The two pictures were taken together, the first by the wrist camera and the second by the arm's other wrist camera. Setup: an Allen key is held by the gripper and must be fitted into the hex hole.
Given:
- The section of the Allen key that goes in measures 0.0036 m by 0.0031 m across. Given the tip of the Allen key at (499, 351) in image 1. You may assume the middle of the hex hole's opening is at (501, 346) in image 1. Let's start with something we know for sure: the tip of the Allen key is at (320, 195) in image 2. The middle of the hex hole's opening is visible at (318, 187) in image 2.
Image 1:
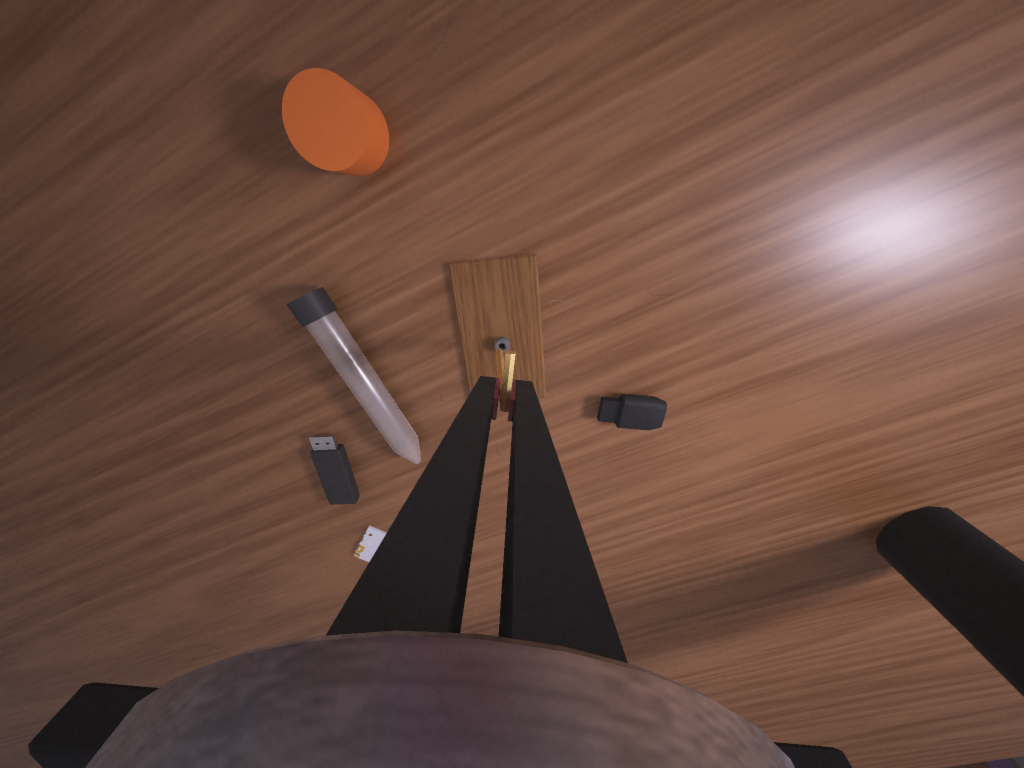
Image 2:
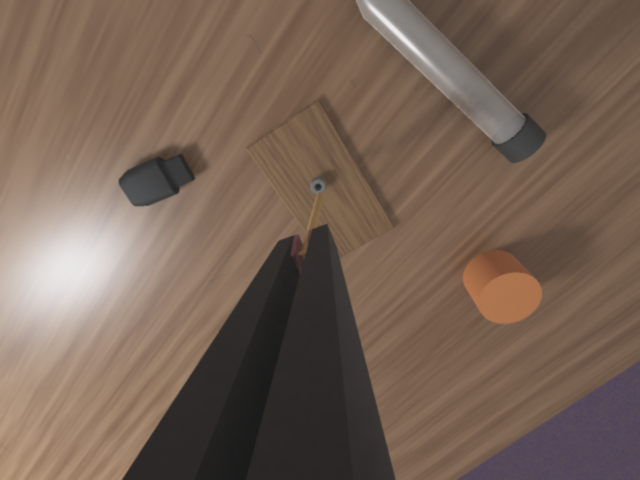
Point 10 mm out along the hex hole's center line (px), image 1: (500, 353)
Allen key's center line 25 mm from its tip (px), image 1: (501, 371)
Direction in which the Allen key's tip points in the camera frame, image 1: [-0.07, -0.41, 0.91]
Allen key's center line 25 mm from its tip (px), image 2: (314, 218)
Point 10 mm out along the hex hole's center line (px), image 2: (317, 193)
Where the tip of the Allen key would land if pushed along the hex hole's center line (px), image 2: (320, 188)
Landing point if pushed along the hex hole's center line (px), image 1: (500, 344)

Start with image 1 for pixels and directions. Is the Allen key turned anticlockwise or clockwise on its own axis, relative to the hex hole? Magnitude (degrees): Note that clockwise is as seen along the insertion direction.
Can't tell exactly from this view: somewhere between 32 deg clockwise and 1 deg anticlockwise. I'd look again from closer, or from another side.

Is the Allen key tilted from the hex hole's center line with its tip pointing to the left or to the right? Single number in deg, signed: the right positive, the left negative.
-5

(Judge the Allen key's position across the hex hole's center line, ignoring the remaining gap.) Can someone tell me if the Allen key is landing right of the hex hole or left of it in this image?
It's landing left of it.

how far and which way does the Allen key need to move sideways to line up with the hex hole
0.9 mm right

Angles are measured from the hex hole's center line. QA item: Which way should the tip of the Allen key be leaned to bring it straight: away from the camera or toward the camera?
The tip should be leaned 2° toward the camera.

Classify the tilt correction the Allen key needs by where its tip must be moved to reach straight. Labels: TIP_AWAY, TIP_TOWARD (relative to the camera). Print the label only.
TIP_TOWARD

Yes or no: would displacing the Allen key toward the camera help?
No

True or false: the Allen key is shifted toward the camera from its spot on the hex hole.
True

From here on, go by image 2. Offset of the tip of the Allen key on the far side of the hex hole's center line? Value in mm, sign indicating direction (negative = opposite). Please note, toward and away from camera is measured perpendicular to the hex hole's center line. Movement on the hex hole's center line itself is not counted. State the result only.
0.7

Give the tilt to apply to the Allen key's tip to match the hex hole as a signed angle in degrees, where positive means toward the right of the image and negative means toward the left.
-4°
